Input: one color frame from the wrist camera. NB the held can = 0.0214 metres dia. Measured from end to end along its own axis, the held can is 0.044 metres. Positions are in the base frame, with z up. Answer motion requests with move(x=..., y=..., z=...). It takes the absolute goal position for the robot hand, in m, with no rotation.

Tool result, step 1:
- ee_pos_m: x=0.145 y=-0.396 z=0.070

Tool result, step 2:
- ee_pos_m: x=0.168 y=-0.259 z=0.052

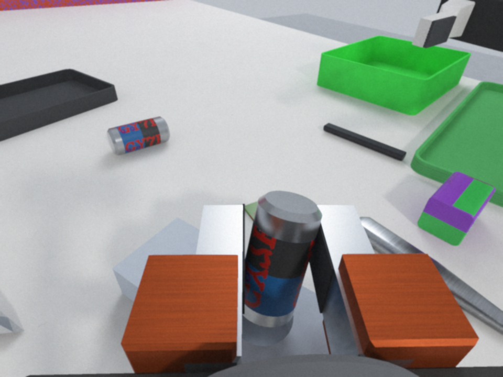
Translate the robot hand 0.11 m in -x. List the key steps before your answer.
Now at x=0.168 y=-0.259 z=0.052
Move by x=-0.110 y=0.000 z=0.000
x: 0.168 - 0.110 = 0.058
y: -0.259 + 0.000 = -0.259
z: 0.052 + 0.000 = 0.052
So: move(x=0.058, y=-0.259, z=0.052)
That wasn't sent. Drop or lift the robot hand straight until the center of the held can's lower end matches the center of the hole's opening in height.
move(x=0.168, y=-0.259, z=0.044)
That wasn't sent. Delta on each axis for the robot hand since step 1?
x=0.023 y=0.137 z=-0.018
